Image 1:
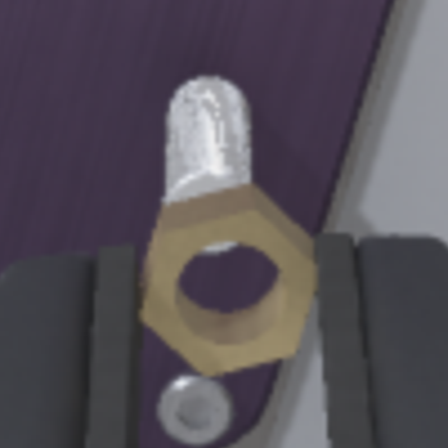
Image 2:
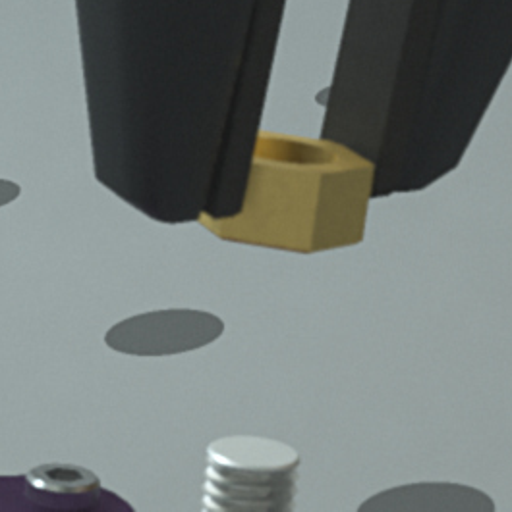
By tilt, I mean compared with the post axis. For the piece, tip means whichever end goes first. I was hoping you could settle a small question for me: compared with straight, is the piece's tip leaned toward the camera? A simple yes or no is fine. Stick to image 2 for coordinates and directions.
Yes
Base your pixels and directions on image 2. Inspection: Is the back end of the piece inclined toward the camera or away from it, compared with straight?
The back end is inclined 2° away from the camera.
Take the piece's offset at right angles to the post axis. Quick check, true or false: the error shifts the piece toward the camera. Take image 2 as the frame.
False
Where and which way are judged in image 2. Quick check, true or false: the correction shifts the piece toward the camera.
True
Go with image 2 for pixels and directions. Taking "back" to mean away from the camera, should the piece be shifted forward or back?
forward
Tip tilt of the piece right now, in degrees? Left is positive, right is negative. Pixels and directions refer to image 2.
+2°
